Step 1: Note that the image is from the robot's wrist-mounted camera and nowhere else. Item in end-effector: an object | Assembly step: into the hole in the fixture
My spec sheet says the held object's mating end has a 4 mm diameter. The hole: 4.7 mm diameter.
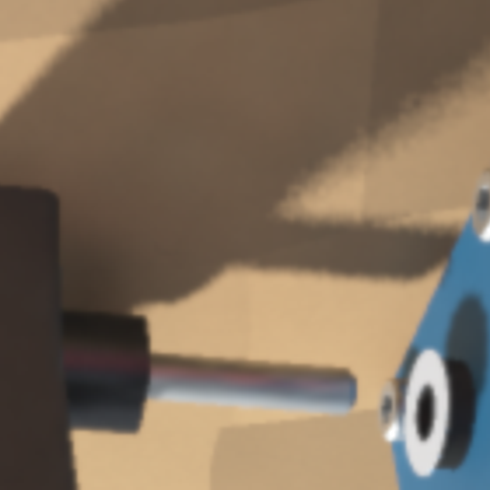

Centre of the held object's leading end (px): (352, 391)
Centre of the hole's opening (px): (425, 412)
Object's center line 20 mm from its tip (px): (115, 373)
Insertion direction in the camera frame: [1.00, 0.08, 0.02]
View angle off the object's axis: 74°
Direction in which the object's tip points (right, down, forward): [1.00, 0.08, 0.02]
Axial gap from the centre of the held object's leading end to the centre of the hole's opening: 3 mm
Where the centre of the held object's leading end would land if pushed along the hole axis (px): (393, 395)
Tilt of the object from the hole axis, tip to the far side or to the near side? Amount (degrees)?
0°
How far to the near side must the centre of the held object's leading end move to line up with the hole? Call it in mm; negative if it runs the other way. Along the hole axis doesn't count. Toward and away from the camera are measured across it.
+9
